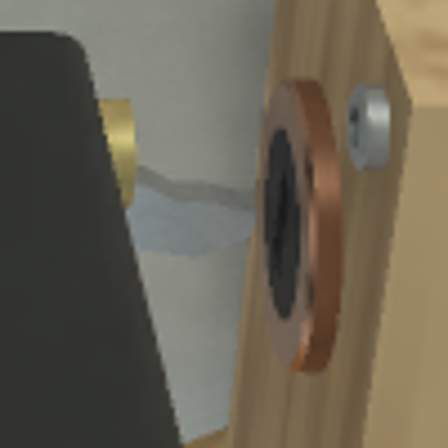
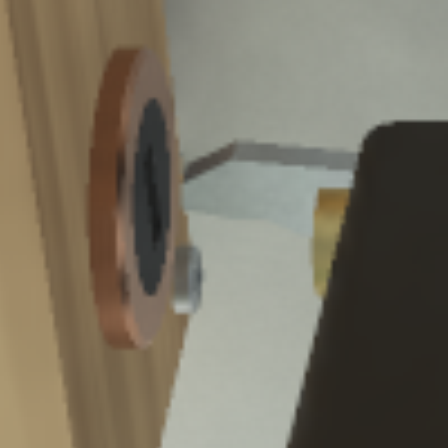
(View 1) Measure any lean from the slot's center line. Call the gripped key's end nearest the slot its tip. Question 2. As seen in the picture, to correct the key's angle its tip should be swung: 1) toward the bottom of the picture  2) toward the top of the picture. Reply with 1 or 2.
2
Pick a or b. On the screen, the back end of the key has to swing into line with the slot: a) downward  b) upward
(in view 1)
a
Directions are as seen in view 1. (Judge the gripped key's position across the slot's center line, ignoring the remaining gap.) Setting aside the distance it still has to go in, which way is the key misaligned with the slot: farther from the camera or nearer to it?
Farther
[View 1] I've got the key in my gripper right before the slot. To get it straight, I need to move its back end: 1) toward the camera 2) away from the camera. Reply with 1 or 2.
2
